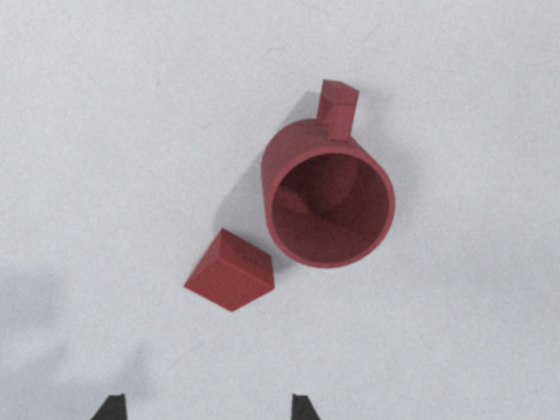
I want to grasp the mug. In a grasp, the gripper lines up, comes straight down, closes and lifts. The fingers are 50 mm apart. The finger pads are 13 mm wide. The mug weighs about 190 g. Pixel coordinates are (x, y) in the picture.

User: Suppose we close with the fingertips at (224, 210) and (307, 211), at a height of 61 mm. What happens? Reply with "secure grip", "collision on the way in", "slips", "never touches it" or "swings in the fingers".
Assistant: secure grip
